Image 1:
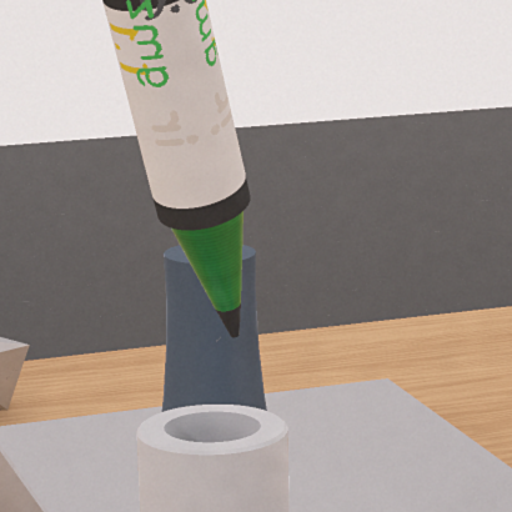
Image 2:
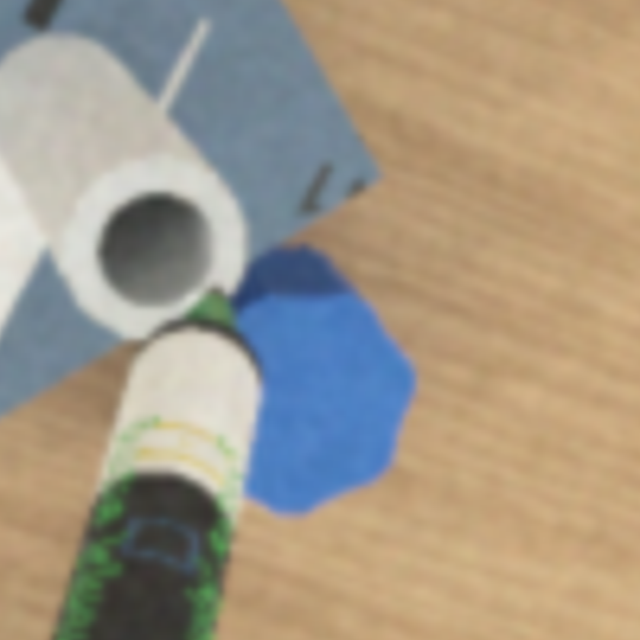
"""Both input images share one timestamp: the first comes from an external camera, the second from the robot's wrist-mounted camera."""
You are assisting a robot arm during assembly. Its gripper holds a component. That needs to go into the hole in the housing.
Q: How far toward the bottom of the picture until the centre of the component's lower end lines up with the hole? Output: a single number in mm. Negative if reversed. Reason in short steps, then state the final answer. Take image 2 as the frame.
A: Leading end at [217, 289], hole at [156, 250]
Gap along the axis ≈ 10.9 mm
Pushed straight in, it lands at [191, 254]
Its miss has a component of 3.1 px toward the bottom of the picture
Scale that way ≈ 10.03 px/mm
Offset = 3.1 / 10.03 = 0.3 mm
Answer: -0.3
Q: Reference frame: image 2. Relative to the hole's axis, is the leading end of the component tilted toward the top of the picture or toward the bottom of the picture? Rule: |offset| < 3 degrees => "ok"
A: up
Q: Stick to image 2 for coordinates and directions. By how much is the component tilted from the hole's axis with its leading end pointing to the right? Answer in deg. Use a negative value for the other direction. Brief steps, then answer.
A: Leading end at [217, 289]
50 mm back along its center line: [150, 570]
If it were straight, that would be at [373, 512]
The difference has a component of 205.1 px to the left
At about 13.48 px/mm, that's 205.1 / 13.48 = 15.2 mm
Its tail end leans asin(15.2 / 50) = 18° that way, so its leading end points to the right
Answer: 18
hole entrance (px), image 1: [212, 426]
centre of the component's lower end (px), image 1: [235, 335]
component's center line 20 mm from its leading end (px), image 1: [200, 189]
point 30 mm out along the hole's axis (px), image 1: [205, 180]
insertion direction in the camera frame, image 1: [0.01, 0.94, 0.33]
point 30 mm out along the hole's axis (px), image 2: [228, 357]
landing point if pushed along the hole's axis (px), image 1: [237, 421]
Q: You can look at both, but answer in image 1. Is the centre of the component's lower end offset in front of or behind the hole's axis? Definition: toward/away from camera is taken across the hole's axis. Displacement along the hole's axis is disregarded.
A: behind
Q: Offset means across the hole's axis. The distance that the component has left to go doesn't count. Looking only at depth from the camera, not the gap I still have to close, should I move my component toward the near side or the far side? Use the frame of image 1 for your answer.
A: Toward the near side.
